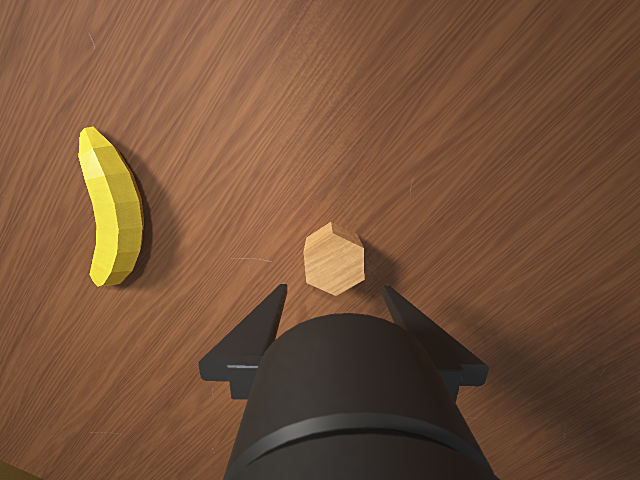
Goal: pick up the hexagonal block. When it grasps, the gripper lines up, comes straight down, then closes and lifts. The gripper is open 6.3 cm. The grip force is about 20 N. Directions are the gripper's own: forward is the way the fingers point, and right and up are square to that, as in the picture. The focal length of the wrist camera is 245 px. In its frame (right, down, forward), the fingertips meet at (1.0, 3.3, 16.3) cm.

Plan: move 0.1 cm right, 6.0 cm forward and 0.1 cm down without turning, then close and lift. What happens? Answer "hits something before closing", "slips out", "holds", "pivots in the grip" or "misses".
holds

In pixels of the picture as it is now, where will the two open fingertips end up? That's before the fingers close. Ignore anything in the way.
(297, 256) and (367, 257)
